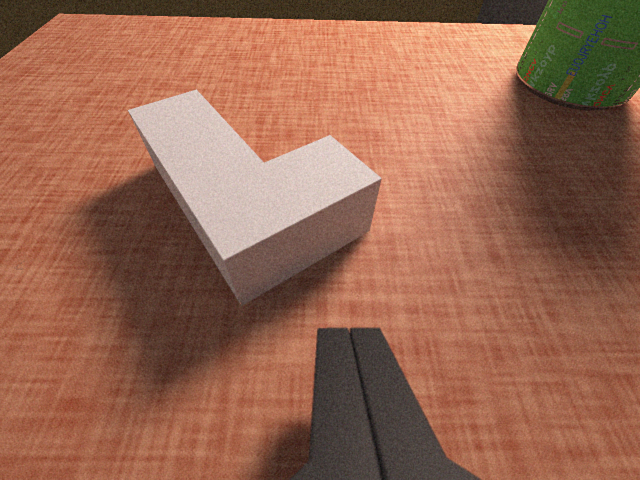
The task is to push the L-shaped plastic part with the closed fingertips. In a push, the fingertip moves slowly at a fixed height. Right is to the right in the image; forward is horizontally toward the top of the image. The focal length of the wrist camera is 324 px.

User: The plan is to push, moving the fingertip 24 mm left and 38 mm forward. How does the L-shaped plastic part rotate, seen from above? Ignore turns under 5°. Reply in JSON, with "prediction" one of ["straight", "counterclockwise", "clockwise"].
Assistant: {"prediction": "straight"}

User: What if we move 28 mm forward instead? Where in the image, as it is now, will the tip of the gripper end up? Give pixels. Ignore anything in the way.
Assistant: [343, 264]
